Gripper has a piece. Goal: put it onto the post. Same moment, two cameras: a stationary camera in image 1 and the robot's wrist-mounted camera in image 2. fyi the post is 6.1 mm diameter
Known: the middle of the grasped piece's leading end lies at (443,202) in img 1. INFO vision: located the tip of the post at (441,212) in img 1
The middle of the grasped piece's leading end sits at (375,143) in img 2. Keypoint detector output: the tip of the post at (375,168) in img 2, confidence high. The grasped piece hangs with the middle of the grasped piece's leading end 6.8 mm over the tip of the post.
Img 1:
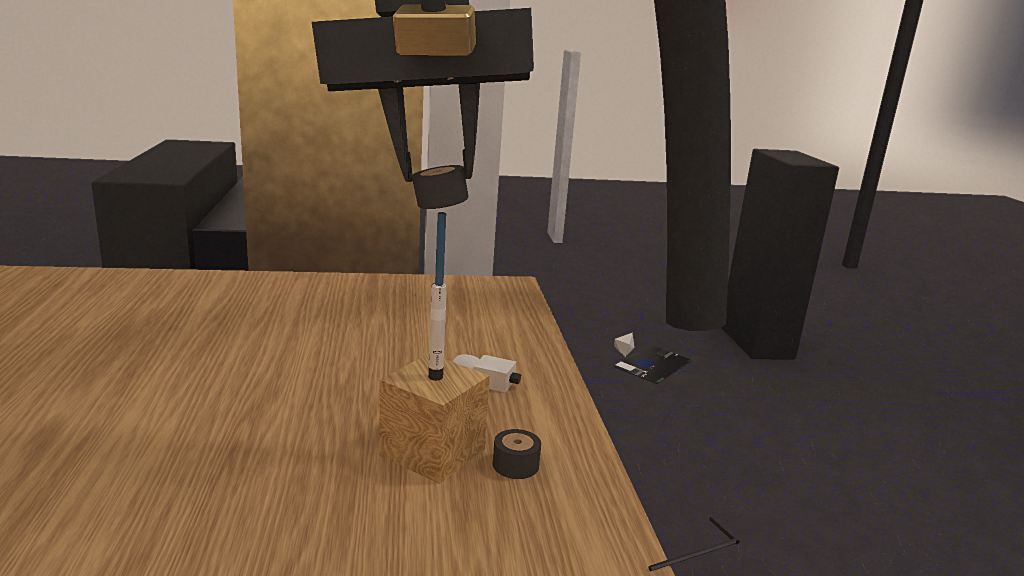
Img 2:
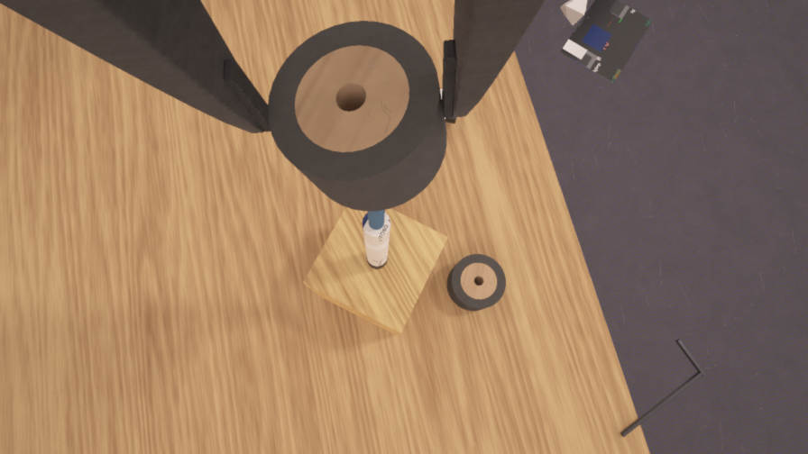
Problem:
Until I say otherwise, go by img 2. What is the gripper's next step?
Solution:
Tilt the piece's back end 13° right, pivoting on its bottom. Shift the piece 3.9 mm toward the camera. Then push it straight on.
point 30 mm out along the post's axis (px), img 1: (443,170)
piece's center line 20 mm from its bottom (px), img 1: (438,174)
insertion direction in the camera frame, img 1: [-0.07, 0.93, 0.35]
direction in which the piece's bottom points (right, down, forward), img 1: [0.15, 0.93, 0.34]
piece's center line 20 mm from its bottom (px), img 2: (353,102)
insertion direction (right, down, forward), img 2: [-0.06, 0.25, 0.97]
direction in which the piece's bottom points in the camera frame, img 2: [0.16, 0.23, 0.96]
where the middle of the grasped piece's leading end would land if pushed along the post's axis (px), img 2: (375,154)
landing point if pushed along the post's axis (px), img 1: (443,211)
